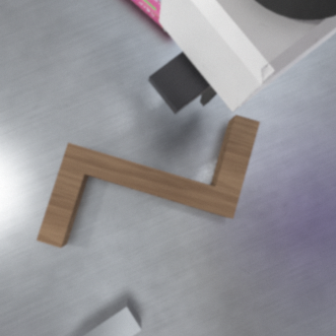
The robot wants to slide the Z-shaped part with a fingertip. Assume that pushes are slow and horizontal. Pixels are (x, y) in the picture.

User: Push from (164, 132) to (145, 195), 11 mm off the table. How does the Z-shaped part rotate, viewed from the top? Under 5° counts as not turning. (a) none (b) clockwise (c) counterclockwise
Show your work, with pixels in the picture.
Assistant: In the picture, it goes mostly down.
The center of mass is at (149, 181).
The push's line passes through the center of mass.
Pushing down, through the center of mass, slides it with almost no turn.
Answer: a
